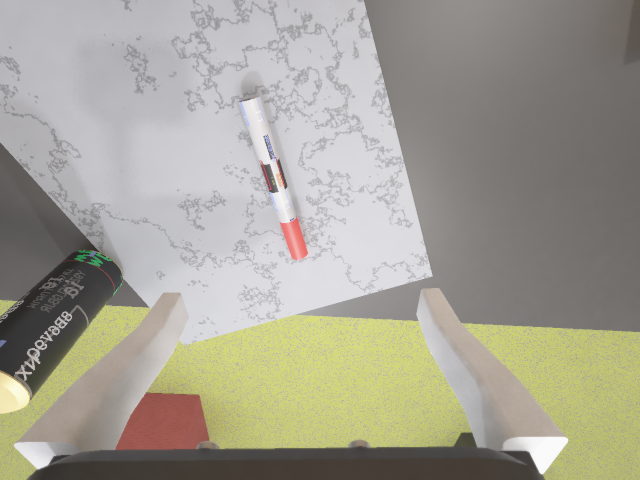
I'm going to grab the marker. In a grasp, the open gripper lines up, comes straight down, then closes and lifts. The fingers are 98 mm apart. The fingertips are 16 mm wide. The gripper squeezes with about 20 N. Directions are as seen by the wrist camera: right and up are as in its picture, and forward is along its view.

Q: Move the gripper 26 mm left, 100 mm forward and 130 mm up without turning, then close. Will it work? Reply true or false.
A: true

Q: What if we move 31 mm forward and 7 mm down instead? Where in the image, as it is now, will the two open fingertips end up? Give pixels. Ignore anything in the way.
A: [209, 308] and [400, 305]

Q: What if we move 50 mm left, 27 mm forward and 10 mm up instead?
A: [108, 275] and [301, 272]

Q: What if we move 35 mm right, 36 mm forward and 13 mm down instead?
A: [278, 316] and [463, 313]

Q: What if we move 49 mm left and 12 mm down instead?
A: [69, 334] and [301, 331]

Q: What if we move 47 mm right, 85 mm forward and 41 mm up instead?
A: [305, 220] and [449, 217]

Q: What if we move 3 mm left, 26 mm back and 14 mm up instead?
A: [145, 281] and [434, 276]

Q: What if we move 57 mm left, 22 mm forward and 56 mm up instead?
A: [86, 183] and [286, 179]

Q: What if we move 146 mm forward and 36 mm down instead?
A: [254, 313] and [367, 311]
